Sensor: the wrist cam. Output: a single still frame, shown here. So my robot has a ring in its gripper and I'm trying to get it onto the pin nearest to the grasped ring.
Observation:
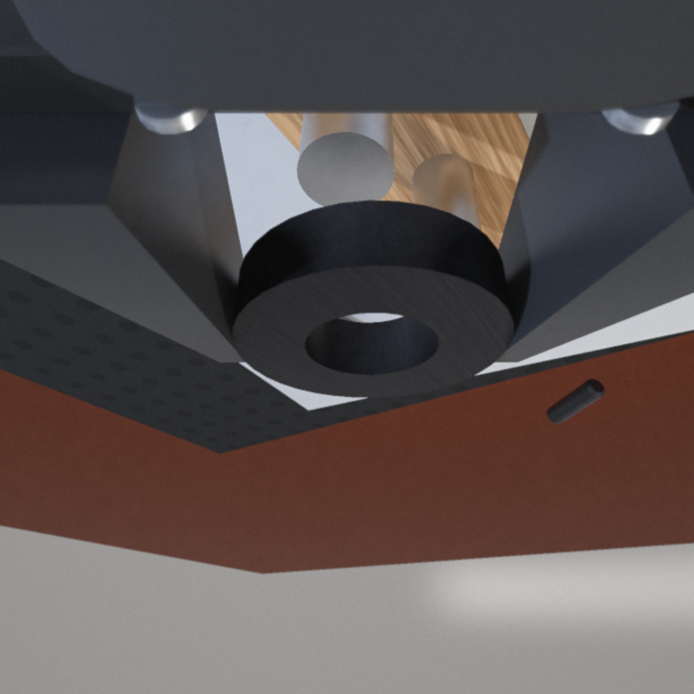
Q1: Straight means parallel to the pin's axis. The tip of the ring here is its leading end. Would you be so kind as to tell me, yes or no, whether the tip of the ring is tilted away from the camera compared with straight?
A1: No
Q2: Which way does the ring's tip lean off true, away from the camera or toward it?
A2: Toward
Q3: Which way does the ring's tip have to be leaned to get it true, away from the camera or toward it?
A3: Away
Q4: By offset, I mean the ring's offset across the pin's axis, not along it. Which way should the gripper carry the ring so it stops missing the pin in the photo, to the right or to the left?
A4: It should carry it to the left.
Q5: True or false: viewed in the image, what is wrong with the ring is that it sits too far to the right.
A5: True
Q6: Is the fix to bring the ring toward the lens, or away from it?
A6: Away from the lens, 3.3 mm.
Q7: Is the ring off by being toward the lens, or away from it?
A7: Toward the lens, 3.3 mm.
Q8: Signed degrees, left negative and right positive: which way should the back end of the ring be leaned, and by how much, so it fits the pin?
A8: -2°
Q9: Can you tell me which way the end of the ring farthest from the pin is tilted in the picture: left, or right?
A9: Right
